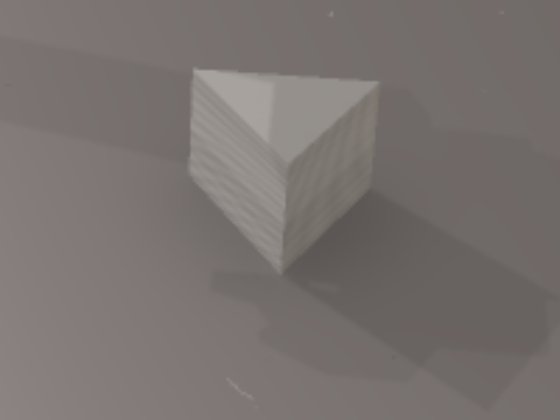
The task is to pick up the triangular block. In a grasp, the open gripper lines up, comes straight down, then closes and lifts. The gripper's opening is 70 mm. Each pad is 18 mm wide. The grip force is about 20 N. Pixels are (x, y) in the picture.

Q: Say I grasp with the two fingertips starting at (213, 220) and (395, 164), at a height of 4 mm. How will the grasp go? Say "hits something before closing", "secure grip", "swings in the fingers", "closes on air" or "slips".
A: secure grip
